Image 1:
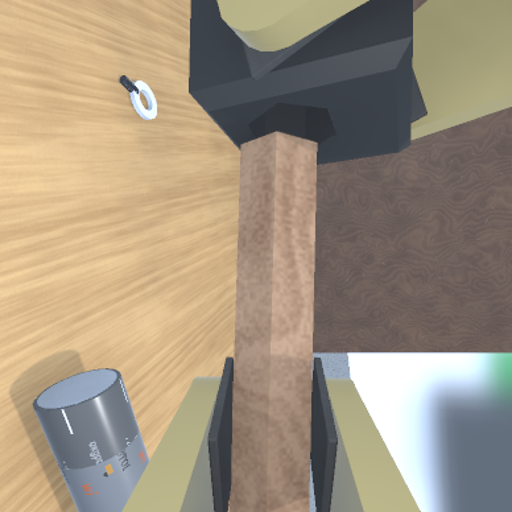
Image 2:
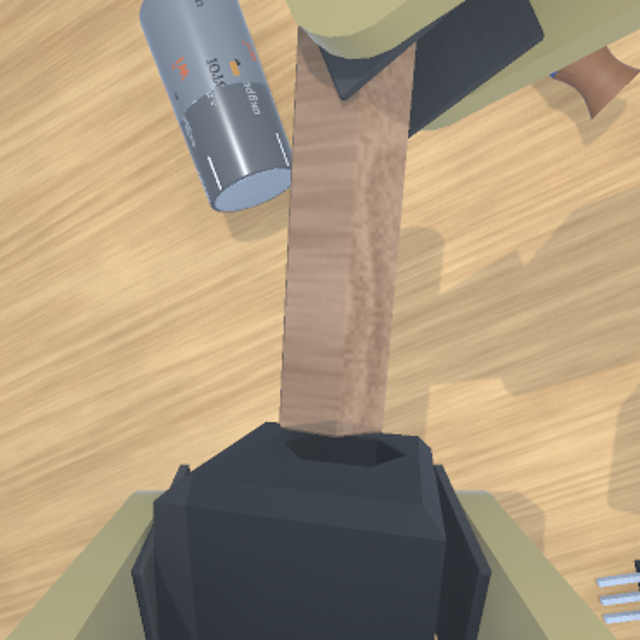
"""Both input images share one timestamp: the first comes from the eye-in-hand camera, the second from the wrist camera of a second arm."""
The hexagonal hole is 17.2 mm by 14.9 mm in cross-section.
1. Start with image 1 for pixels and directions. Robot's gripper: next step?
Twist the grasped piece 14° counterclockwise, as seen from its back end. Move the grasped piece 2.5 mm right and 3.9 mm closer to the camera. Then slide it straight in.
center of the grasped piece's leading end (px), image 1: [280, 152]
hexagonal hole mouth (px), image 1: [293, 130]
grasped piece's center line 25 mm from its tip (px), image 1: [277, 276]
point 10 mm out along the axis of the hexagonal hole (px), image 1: [293, 181]
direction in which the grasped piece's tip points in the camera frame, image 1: [0.03, -1.00, 0.05]
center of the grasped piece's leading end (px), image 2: [328, 425]
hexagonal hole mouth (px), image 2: [343, 448]
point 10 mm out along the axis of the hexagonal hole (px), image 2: [348, 378]
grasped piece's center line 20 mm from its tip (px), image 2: [337, 287]
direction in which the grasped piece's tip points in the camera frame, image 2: [-0.06, 0.98, 0.18]
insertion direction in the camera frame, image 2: [-0.05, 0.98, 0.19]
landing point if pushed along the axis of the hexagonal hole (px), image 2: [327, 440]
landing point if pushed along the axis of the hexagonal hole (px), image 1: [280, 141]
